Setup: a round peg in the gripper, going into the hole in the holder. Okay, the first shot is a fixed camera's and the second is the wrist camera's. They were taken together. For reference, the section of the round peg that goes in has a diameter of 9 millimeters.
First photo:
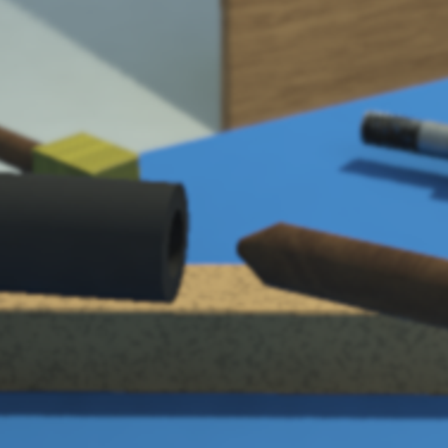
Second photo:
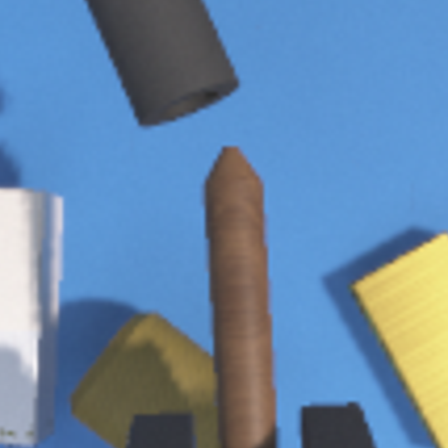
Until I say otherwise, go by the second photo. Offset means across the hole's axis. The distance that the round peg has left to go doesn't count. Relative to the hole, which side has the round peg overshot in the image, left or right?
Right

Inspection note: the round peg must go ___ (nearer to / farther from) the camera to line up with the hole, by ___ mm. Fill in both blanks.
Nearer to, 1.5 mm

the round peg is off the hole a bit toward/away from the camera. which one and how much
away, 1.5 mm

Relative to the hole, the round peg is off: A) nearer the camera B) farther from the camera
B

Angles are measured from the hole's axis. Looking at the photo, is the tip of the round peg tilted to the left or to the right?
To the right.

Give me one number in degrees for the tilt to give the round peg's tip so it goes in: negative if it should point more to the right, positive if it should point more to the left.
+19°

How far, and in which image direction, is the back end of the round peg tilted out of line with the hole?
19° to the left
